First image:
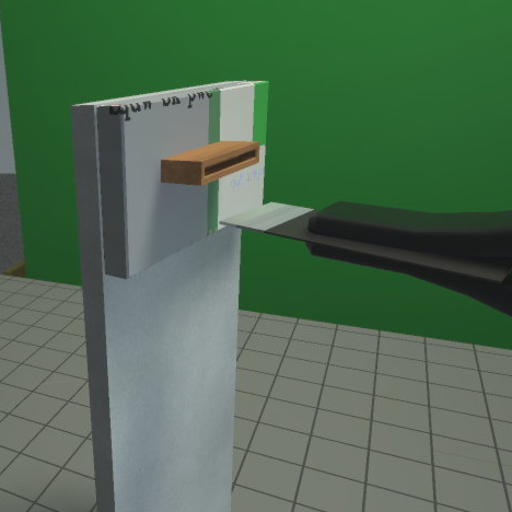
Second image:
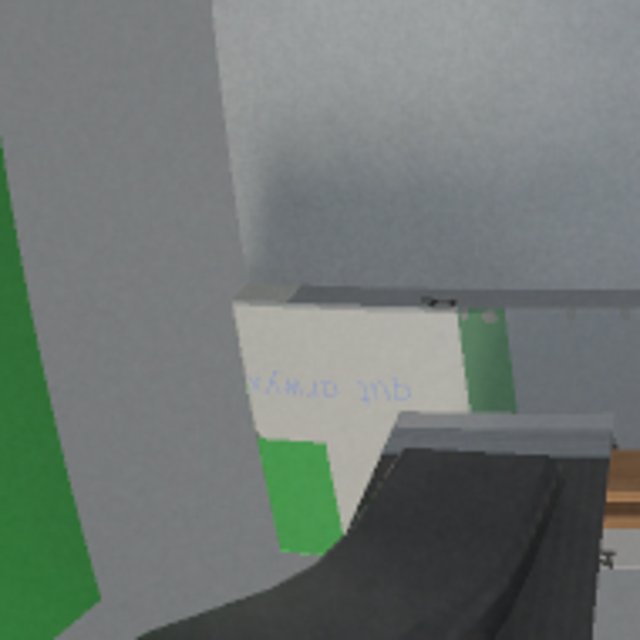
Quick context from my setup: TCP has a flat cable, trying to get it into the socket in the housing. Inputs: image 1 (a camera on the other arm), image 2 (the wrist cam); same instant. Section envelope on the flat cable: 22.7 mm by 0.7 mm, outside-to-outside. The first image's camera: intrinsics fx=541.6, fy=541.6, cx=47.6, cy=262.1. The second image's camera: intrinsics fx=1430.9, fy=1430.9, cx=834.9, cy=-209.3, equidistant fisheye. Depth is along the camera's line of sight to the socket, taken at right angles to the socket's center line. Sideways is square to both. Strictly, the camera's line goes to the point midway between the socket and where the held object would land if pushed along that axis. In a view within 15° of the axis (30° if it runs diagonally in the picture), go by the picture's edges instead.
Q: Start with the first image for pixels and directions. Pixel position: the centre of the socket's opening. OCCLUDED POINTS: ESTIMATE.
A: (232, 162)
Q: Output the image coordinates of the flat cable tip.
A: (247, 212)
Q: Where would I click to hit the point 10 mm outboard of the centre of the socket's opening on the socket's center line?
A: (280, 164)
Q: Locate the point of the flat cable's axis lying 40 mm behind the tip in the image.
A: (459, 253)
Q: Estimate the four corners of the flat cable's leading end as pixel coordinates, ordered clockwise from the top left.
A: (220, 220), (271, 202), (270, 204), (220, 223)
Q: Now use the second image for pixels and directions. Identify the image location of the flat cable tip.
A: (506, 416)
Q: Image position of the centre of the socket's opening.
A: (571, 509)
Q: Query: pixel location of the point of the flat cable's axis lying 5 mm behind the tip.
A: (500, 436)
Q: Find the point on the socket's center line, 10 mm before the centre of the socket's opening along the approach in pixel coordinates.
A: (557, 558)
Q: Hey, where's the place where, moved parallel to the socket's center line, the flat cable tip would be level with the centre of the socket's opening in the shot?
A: (508, 411)
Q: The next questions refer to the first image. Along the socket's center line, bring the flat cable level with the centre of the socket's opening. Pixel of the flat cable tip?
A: (242, 211)
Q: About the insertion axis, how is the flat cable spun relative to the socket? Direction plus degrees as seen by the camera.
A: CW 1.7°
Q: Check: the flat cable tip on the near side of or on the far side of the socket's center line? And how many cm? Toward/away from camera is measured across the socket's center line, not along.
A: far side, 0.8 cm
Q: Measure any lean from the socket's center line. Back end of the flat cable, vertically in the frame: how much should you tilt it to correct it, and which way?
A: 3.9°, up
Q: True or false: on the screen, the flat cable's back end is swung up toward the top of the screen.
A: False
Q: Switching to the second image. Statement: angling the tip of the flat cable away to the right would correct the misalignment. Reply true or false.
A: true
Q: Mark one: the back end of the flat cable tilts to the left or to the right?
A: right
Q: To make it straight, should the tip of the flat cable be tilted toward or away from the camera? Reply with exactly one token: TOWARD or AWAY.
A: TOWARD
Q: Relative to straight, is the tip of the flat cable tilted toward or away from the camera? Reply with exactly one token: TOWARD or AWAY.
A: AWAY
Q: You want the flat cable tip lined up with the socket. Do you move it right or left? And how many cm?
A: right, 1.0 cm
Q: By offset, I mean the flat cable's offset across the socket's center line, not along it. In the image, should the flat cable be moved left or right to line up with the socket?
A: Right
